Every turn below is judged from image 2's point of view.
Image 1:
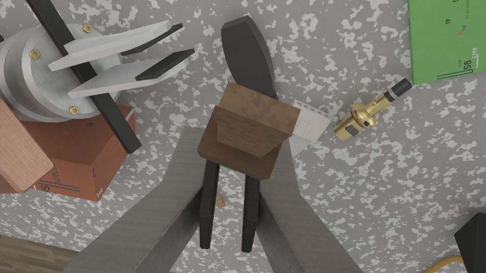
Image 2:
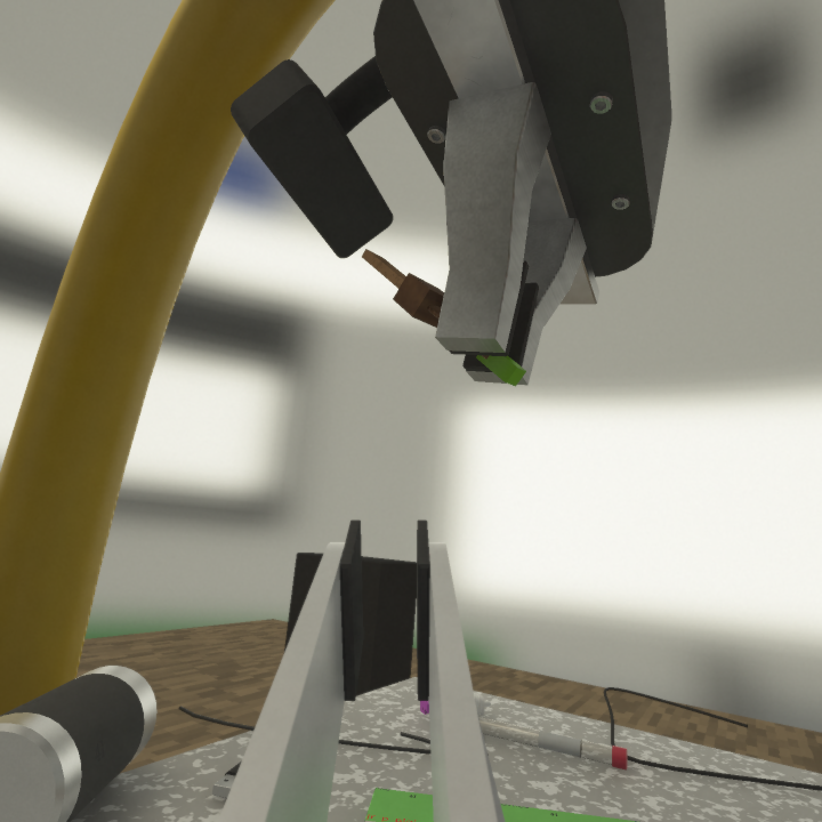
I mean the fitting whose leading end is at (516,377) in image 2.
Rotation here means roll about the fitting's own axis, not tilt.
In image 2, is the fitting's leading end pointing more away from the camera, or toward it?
Toward
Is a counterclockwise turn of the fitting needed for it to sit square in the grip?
No
